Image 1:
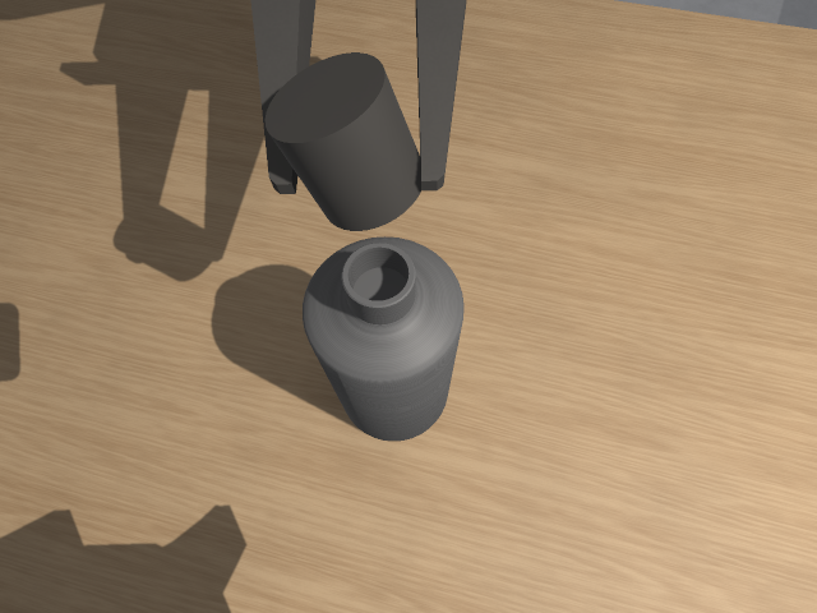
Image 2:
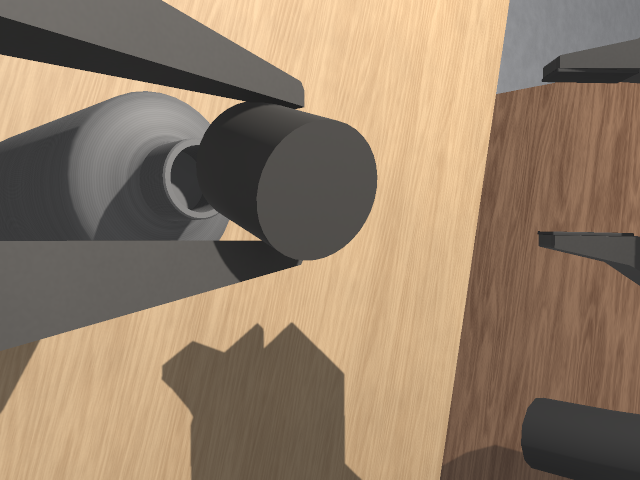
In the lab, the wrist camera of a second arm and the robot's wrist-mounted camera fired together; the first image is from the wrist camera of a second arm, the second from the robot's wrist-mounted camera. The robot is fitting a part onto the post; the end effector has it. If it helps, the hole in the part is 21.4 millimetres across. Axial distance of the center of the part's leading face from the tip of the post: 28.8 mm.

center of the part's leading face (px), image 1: (373, 188)
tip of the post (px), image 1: (378, 273)
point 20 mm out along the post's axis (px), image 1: (372, 232)
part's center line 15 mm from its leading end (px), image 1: (345, 137)
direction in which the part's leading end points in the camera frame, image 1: [0.33, 0.51, 0.80]
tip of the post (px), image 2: (200, 178)
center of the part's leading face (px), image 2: (252, 162)
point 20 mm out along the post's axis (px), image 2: (250, 172)
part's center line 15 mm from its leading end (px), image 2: (290, 179)
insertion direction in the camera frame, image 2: [-0.70, 0.00, 0.72]
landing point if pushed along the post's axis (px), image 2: (178, 173)
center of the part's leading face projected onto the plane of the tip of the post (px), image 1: (381, 254)

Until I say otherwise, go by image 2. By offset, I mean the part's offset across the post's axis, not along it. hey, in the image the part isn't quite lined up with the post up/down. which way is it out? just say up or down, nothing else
up

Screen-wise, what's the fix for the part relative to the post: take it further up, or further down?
Take it further down on the screen.

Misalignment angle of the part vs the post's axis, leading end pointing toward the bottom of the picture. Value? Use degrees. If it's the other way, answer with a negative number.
-16

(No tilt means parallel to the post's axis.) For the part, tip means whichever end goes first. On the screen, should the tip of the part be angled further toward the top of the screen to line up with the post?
No

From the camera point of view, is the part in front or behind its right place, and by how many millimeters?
In front, 6 mm

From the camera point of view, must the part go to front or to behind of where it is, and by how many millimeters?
To behind, 6 mm

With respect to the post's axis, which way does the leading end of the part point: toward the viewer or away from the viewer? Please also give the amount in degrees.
12° away

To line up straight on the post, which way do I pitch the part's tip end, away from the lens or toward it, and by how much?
Toward the lens, 12°
